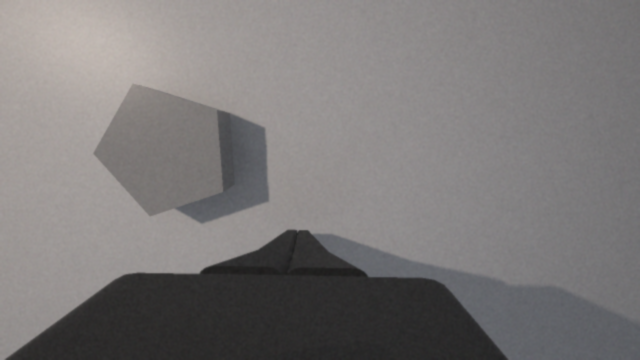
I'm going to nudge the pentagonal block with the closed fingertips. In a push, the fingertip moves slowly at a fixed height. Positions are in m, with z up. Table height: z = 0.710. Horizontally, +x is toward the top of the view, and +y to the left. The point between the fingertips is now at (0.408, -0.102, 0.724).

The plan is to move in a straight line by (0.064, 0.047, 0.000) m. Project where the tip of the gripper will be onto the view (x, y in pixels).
(216, 132)

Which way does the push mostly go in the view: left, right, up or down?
up

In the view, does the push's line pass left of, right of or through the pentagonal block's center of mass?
Right of it

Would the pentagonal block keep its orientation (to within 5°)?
No
